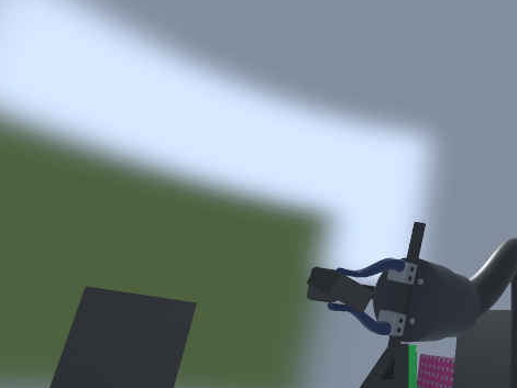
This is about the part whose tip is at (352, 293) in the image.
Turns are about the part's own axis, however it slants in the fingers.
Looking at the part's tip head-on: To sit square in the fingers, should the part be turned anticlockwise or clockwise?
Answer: anticlockwise
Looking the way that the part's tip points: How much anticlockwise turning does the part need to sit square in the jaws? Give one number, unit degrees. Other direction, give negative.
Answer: -18
